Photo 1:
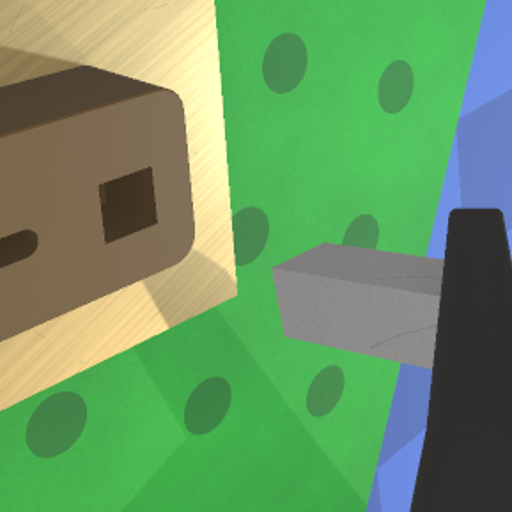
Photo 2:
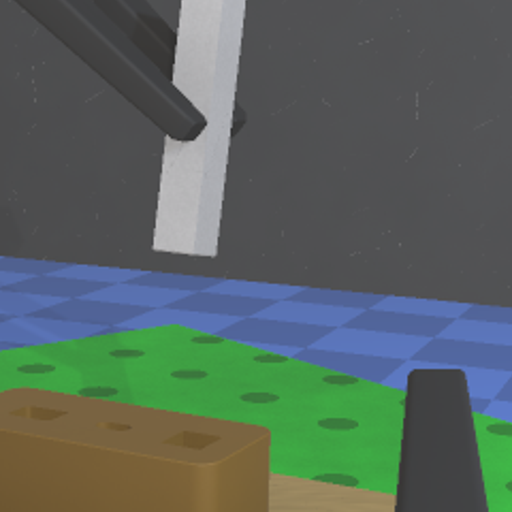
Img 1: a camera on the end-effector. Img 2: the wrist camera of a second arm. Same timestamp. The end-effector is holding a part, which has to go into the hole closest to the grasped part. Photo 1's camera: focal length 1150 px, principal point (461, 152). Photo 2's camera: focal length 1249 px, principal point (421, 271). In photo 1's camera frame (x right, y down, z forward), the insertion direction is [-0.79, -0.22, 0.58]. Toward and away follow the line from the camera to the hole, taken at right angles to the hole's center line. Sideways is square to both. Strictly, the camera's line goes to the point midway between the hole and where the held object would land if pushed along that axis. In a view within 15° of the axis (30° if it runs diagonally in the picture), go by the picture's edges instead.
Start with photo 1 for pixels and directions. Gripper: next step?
Tilt the part's tail end 8° toward the bottom of the picture and 6° to the far side, pivoting on its leading end. Move the part 2 mm toward the top of the picture and 2 mm to the far side. Then push it straight in.
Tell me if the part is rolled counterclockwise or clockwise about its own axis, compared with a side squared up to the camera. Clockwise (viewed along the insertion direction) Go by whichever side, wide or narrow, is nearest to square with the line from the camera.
counterclockwise
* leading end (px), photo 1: (302, 288)
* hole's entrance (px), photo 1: (128, 204)
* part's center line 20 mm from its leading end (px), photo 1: (416, 309)
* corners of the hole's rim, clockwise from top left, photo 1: (98, 185), (151, 166), (157, 223), (105, 244)
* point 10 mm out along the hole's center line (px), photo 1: (170, 221)
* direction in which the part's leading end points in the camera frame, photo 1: [-0.78, -0.05, 0.63]
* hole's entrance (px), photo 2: (191, 439)
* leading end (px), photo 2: (184, 253)
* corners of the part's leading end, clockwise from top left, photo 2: (152, 249), (176, 252), (215, 256), (192, 254)
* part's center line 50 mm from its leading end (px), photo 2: (212, 18)
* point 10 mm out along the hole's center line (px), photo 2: (192, 395)
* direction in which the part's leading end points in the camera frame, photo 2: [-0.12, 0.99, 0.01]
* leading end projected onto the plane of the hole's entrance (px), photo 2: (181, 438)
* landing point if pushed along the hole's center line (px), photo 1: (115, 211)
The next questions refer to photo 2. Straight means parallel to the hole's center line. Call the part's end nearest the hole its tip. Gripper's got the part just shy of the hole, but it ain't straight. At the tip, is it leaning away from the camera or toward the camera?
Toward
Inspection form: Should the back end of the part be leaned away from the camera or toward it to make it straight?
The back end should be leaned 9° toward the camera.
